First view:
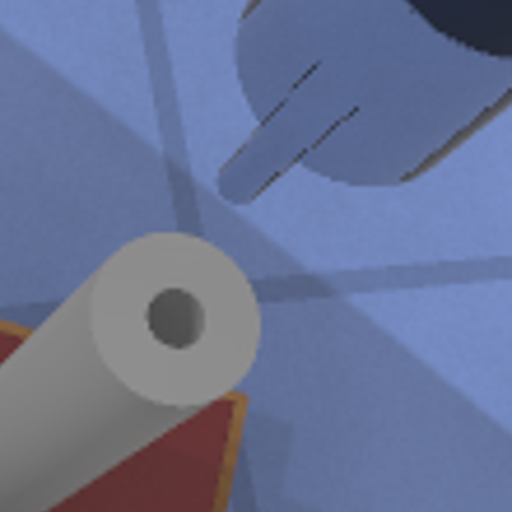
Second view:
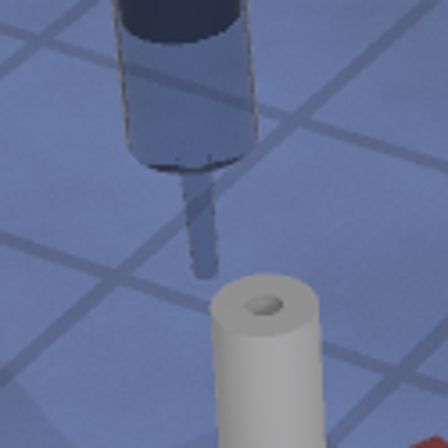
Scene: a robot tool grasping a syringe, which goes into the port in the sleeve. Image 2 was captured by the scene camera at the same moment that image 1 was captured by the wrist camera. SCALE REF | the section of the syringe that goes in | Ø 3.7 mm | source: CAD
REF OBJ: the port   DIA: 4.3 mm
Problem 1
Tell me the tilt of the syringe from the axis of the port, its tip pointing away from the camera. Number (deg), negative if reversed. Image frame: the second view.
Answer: 2
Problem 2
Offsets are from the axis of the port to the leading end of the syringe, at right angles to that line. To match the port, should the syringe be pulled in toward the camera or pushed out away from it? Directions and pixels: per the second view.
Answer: Pushed out
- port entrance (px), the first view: (176, 318)
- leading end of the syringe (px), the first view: (237, 183)
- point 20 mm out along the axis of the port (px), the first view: (288, 229)
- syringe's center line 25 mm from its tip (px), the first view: (402, 23)
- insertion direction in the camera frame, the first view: [-0.46, 0.13, 0.88]
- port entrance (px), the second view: (264, 305)
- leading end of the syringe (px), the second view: (205, 272)
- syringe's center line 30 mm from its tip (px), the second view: (184, 49)
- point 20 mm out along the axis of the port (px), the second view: (256, 158)
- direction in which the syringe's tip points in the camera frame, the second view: [0.07, 0.84, 0.54]
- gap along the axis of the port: 7.7 mm
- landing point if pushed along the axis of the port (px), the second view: (209, 328)
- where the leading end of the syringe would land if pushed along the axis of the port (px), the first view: (198, 219)
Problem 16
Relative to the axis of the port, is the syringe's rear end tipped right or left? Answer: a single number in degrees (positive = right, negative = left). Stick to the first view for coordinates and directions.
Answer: 0
